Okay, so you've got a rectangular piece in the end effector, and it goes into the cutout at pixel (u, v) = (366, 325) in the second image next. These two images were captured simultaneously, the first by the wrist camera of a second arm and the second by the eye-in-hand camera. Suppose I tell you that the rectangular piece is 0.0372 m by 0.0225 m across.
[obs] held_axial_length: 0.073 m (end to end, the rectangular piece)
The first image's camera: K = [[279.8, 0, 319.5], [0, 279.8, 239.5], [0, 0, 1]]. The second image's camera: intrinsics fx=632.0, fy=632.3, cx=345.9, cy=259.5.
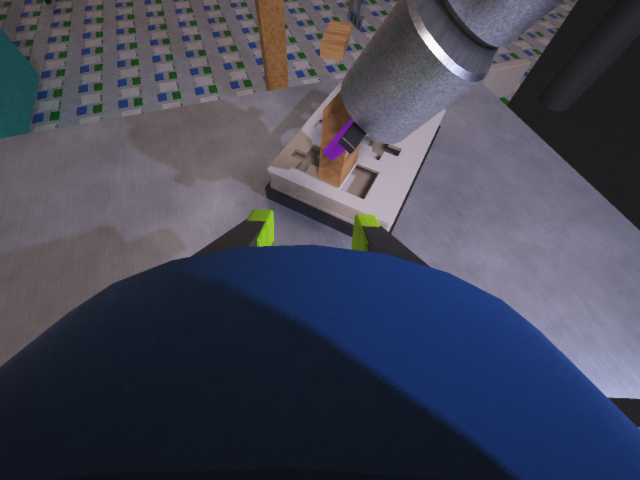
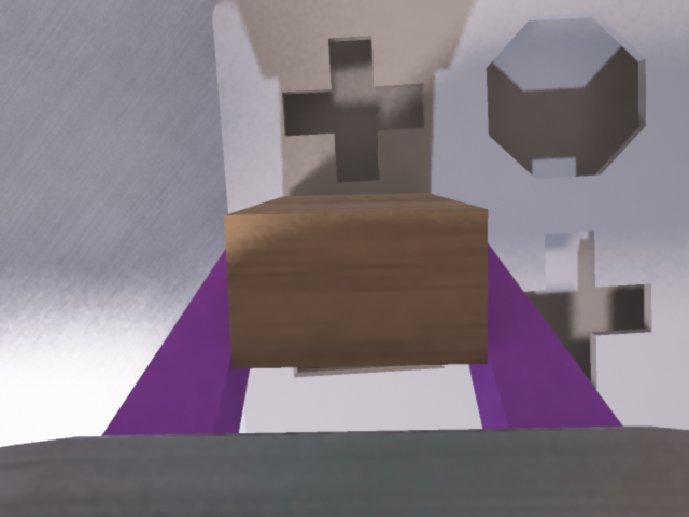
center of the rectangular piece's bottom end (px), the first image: x=337, y=169
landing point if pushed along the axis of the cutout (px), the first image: x=337, y=171
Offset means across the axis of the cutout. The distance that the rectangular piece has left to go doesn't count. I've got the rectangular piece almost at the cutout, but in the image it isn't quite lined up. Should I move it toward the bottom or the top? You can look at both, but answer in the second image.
bottom
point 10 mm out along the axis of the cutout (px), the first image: x=362, y=172
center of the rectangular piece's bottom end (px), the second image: x=356, y=238
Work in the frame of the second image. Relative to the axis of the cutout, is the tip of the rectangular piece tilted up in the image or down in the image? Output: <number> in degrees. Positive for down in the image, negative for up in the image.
-1
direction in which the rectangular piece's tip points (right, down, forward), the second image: [0.01, -0.14, 0.99]
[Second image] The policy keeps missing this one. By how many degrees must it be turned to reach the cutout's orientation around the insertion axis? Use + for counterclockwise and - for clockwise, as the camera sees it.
2°
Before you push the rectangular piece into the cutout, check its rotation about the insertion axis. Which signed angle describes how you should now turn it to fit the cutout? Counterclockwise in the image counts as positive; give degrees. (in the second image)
+2°
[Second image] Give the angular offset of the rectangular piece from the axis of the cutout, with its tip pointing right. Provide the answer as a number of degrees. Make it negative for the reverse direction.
1
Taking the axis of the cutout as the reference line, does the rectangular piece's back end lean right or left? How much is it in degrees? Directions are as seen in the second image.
left, 1°
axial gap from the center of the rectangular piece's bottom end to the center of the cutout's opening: 2.7 mm
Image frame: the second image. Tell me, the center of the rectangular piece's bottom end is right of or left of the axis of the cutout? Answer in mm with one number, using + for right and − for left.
-2.9
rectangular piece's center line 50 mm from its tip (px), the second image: x=356, y=267
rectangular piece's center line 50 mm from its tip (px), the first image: x=344, y=127
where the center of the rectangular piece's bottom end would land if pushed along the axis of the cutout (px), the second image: x=355, y=237
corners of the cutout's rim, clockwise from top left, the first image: x=357, y=162, x=379, y=171, x=363, y=198, x=340, y=188
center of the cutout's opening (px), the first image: x=360, y=179
